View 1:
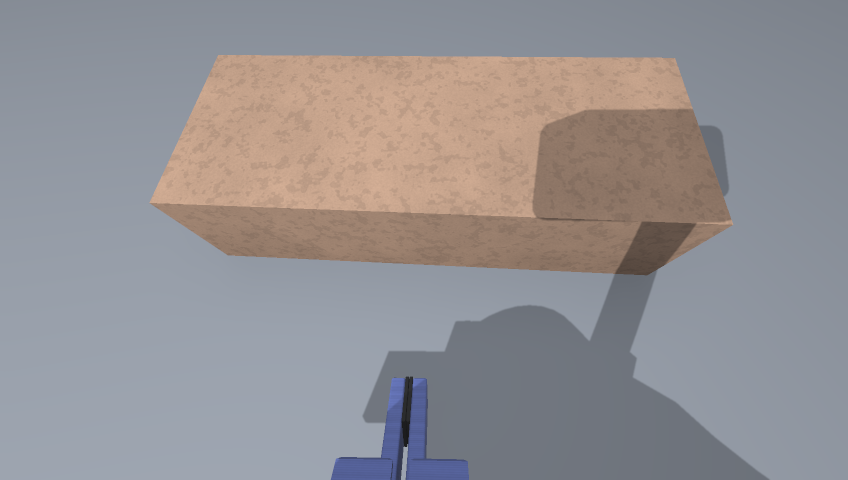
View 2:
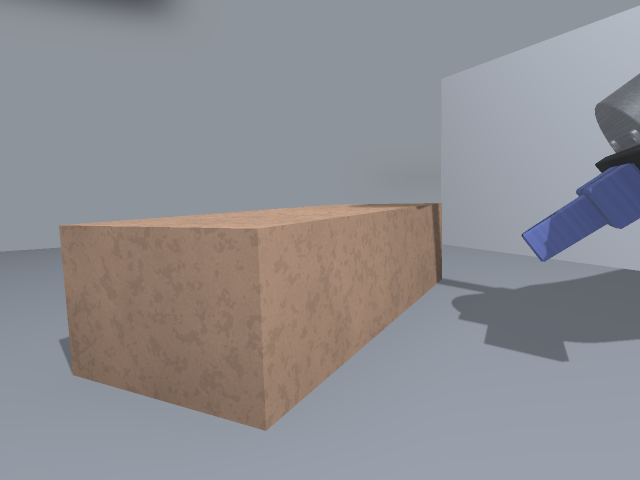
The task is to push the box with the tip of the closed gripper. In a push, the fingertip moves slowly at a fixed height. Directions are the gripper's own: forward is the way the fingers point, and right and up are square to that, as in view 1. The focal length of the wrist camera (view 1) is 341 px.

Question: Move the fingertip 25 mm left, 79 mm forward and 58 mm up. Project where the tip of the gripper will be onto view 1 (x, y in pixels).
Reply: (361, 155)

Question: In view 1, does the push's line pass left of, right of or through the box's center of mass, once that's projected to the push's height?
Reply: Left of it

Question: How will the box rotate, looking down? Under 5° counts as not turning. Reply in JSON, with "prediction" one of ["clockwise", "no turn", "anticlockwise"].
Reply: {"prediction": "clockwise"}
